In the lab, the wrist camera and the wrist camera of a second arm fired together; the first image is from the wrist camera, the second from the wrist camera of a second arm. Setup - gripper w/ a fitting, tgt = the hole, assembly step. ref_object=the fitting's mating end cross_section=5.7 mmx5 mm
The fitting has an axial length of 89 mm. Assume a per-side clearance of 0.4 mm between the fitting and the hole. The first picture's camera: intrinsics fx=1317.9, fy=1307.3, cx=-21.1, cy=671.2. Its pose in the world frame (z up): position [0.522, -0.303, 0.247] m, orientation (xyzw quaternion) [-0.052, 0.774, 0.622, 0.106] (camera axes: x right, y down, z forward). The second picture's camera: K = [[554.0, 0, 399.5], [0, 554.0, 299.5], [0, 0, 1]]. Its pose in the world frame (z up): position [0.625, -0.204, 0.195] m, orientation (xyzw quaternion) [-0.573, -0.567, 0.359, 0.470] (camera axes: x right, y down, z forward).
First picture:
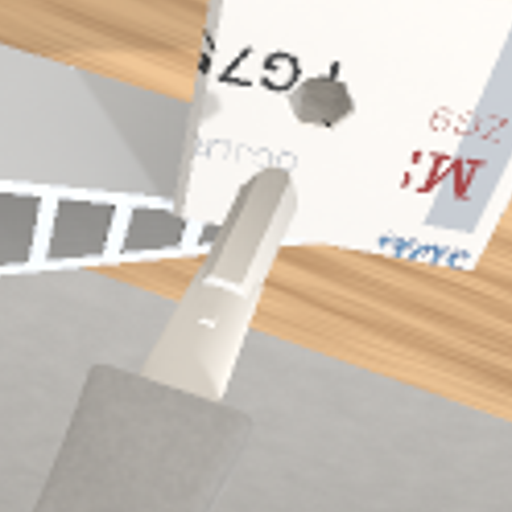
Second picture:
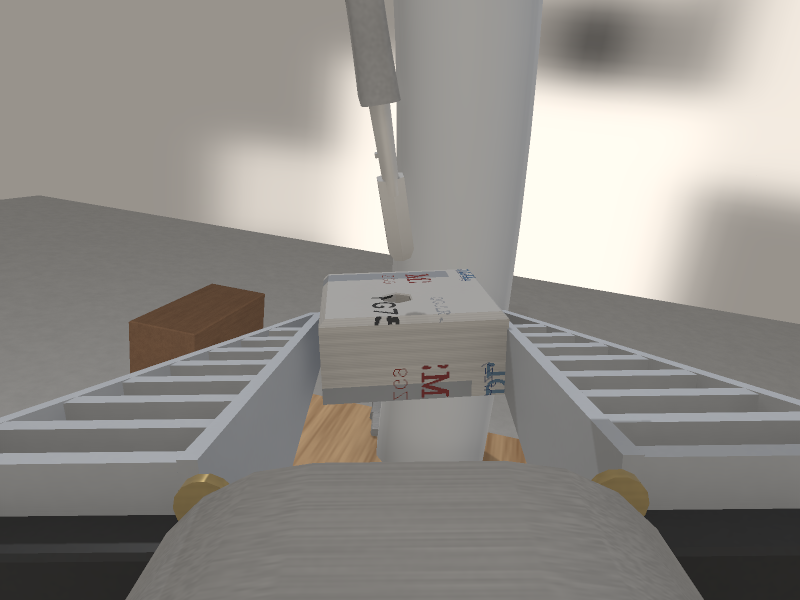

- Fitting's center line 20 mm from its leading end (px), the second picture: [387, 159]
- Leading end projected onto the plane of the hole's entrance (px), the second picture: [402, 301]
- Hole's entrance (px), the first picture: [319, 104]
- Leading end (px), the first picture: [275, 182]
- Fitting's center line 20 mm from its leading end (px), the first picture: [208, 325]
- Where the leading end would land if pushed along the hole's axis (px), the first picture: [291, 107]
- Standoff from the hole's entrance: 9.3 mm

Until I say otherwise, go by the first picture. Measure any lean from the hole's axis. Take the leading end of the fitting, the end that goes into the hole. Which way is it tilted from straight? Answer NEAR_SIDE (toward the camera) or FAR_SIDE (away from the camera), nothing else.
FAR_SIDE

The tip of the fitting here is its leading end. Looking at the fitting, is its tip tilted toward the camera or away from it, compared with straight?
away
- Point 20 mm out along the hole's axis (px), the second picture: [395, 202]

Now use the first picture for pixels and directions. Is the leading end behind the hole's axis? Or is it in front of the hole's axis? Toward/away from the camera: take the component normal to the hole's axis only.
Behind

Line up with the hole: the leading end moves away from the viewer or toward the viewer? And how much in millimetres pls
0.8 mm toward
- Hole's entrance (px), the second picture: [397, 297]

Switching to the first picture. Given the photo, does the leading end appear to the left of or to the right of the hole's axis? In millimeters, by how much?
2.6 mm left

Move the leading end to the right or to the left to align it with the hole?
Right
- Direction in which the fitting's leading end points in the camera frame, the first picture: [0.40, -0.81, 0.44]
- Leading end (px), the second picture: [402, 257]
